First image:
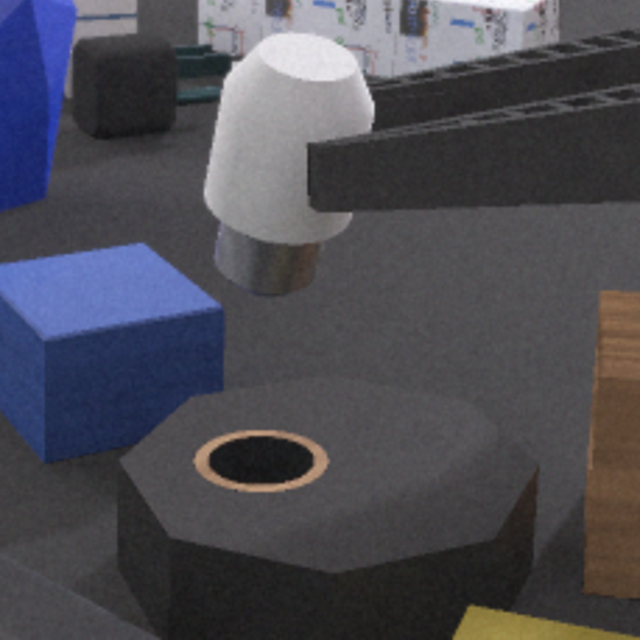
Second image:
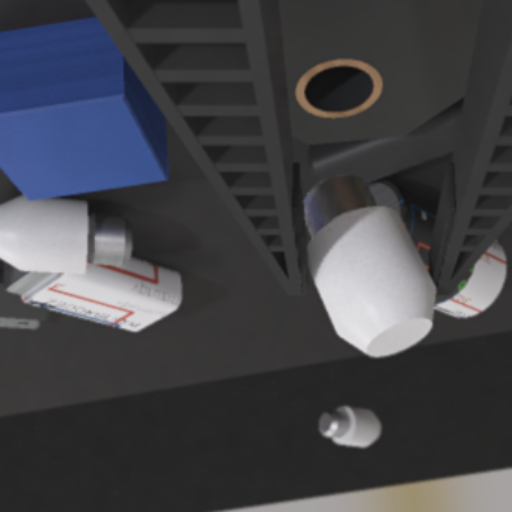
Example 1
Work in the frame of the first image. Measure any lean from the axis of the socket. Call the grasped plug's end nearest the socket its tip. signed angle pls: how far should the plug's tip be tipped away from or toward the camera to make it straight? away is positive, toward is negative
-13°
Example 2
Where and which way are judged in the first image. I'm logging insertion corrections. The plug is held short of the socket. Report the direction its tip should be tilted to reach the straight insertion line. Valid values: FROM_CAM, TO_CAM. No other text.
TO_CAM
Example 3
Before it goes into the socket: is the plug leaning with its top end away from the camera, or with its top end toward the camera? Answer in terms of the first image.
toward
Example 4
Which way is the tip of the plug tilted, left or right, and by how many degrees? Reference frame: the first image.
Left, 8 degrees
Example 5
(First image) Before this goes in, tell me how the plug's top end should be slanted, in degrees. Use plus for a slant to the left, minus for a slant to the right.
+8°
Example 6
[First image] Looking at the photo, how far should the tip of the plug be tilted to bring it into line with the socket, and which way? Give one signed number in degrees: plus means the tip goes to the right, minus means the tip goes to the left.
8°
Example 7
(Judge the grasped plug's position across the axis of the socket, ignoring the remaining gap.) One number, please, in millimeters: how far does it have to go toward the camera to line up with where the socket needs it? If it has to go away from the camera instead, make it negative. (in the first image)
+5.5 mm
